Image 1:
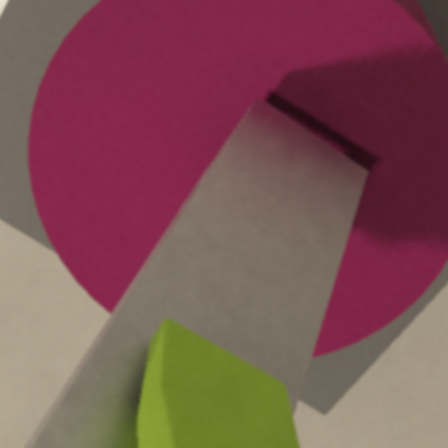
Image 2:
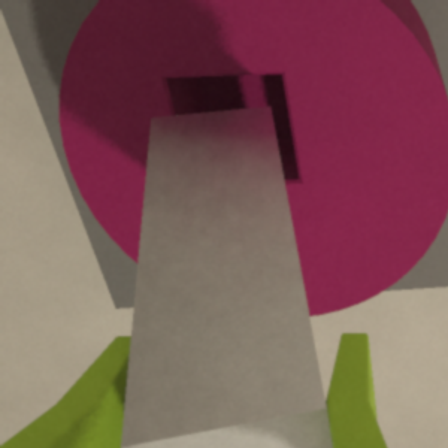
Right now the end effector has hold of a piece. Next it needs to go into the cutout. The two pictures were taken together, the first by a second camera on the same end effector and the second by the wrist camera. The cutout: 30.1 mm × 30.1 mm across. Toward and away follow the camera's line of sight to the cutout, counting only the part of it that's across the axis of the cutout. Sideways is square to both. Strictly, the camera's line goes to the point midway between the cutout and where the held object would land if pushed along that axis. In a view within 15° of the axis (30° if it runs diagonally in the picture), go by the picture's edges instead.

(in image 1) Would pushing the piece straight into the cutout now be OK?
No. Tilt the piece's back end 9° to the right and 6° nearer to the camera, pivoting on its tip. Move the piece 3 mm to the right and 4 mm further from the camera. Then slide it straight in.
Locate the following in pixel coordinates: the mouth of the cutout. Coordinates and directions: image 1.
(289, 175)
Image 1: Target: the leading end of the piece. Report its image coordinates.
(277, 180)
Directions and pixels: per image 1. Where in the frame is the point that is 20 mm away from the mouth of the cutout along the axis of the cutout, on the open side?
(285, 210)
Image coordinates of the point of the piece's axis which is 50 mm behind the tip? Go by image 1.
(215, 304)
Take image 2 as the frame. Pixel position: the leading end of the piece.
(224, 164)
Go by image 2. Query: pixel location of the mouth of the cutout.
(235, 132)
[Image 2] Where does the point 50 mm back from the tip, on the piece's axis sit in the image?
(232, 272)
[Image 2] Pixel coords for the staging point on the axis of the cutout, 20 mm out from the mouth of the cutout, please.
(224, 161)
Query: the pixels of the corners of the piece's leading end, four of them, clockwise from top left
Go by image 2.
(151, 117), (270, 106), (288, 204), (182, 218)
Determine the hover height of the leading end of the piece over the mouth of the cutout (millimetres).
12 mm
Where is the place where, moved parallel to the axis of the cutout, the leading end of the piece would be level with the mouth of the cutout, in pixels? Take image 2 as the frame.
(231, 146)
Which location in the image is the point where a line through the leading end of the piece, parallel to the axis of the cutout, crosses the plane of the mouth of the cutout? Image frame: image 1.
(279, 160)
